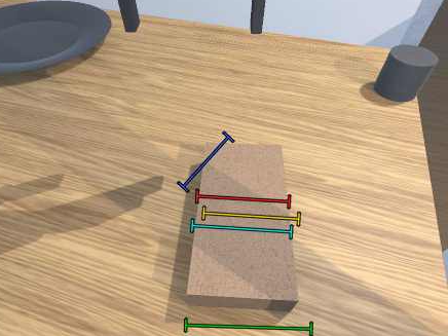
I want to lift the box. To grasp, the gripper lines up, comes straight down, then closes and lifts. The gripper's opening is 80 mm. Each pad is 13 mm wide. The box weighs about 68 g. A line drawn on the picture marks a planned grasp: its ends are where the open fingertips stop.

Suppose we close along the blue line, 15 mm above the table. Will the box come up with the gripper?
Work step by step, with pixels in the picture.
Open fingertips: [183, 186] and [228, 136]
Way in: clear.
The fingers overlap it by 10 mm from their tips.
They meet a corner or a slope.
That's too steep for friction to hold.
Answer: No.
